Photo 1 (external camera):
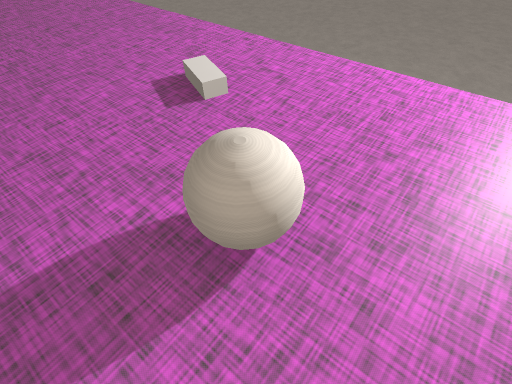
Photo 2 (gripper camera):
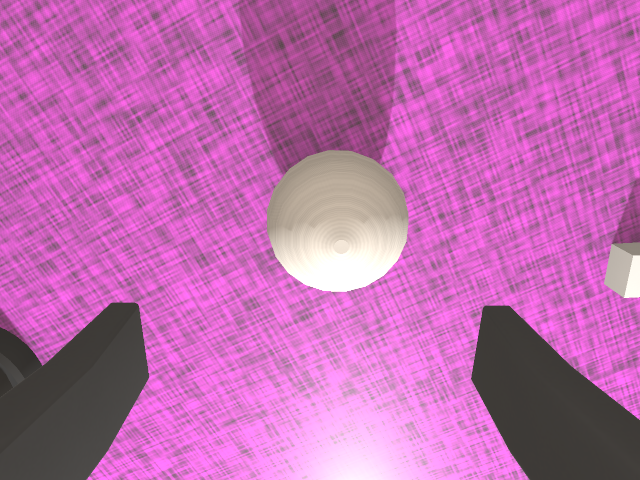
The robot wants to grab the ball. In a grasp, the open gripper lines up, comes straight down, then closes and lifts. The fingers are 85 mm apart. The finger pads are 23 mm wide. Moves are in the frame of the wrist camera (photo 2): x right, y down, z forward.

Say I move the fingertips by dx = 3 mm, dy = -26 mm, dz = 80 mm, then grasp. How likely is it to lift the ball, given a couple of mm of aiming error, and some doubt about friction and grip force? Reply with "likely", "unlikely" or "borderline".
unlikely

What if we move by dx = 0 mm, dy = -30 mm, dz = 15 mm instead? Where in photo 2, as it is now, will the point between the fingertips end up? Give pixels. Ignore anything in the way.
(312, 228)

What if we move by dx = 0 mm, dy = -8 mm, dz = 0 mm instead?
(311, 310)
